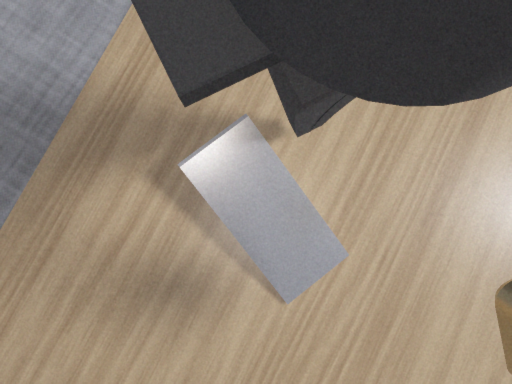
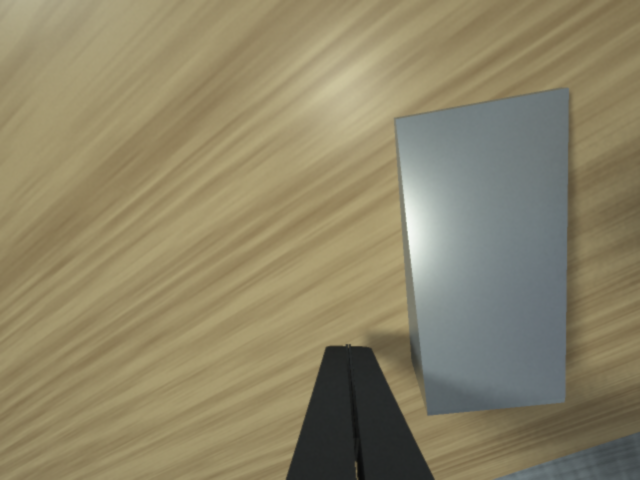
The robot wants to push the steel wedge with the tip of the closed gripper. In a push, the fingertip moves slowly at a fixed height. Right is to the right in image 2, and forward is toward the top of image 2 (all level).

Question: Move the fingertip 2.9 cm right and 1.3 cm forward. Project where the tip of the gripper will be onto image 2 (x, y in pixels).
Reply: (437, 325)

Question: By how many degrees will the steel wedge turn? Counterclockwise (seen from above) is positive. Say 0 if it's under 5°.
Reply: 0
